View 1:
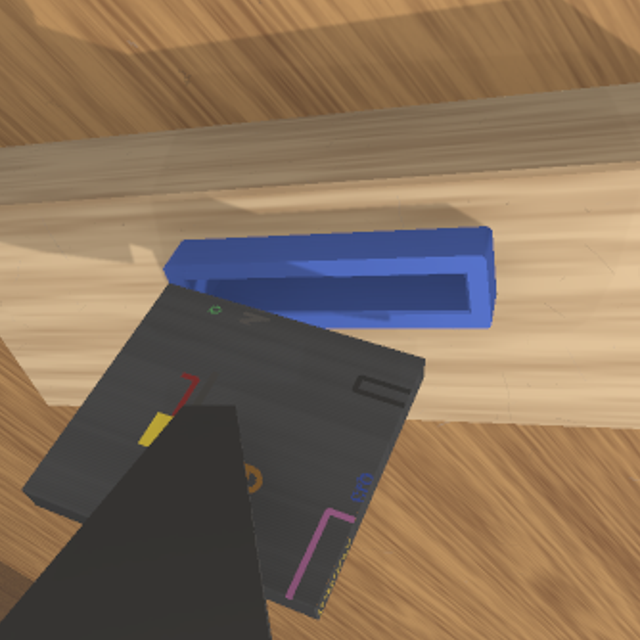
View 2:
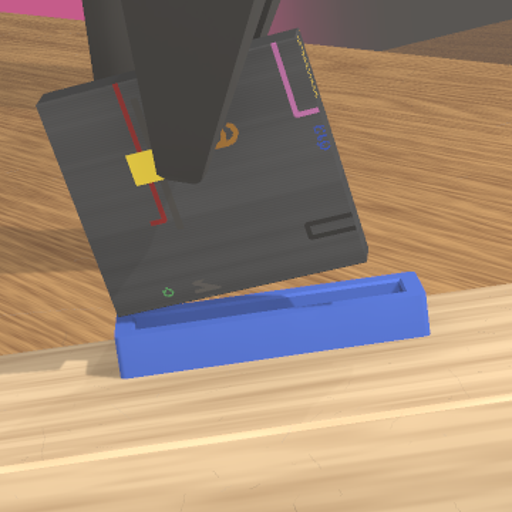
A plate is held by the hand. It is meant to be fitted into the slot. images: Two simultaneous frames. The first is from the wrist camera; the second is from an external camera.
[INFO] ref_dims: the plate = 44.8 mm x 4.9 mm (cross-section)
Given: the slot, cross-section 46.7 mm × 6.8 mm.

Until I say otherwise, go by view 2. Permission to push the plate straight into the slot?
No. Tilt the plate's tail end 10.5° to the right and 7.9° further from the camera, pivoting on its leading end. Twist it 12.3° anticlockwise, as seen from its tail end. Shift the plate 4.0 mm to the right and 2.5 mm further from the camera. Then slide it straight in.
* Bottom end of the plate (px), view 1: [292, 327]
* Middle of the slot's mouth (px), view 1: [321, 296]
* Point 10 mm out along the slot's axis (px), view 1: [303, 336]
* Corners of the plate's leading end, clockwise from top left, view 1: [169, 282], [425, 357], [424, 376], [176, 301]
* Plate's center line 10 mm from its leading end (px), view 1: [265, 375]
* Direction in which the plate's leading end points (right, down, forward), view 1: [0.39, -0.79, 0.48]
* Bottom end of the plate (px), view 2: [242, 283]
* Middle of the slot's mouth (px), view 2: [268, 303]
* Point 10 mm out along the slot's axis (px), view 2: [261, 248]
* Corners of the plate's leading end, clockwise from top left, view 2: [124, 304], [368, 249], [367, 262], [118, 317]
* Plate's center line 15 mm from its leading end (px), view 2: [215, 207]
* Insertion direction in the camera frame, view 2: [0.13, 0.97, 0.23]
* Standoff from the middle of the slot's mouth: 5.0 mm
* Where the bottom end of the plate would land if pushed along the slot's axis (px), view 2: [246, 311]
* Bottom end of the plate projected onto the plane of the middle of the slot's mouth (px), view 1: [301, 308]
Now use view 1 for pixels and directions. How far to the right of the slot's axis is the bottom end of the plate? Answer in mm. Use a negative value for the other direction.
-2.1
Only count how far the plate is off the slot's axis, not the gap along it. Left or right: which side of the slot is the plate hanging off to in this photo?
left
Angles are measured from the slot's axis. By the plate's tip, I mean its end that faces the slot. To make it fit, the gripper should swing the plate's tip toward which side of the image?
Left
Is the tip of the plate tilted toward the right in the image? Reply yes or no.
yes
